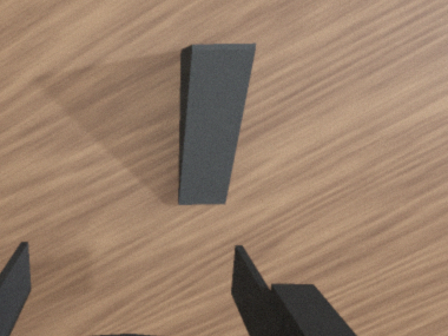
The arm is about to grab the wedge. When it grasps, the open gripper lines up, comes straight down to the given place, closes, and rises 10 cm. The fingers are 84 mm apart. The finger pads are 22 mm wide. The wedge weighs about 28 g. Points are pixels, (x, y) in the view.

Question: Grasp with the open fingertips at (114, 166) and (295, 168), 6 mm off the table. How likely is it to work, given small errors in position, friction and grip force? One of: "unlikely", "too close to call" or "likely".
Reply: likely
